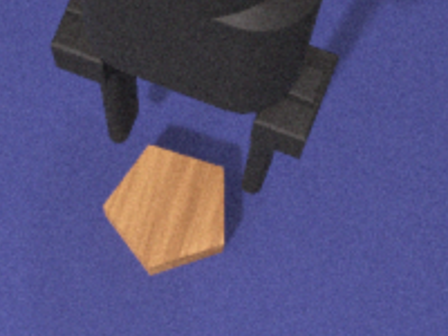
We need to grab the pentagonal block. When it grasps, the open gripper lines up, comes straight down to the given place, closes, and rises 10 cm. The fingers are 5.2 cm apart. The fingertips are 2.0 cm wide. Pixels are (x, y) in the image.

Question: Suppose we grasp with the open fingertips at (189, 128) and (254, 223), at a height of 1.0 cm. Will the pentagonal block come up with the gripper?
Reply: No.
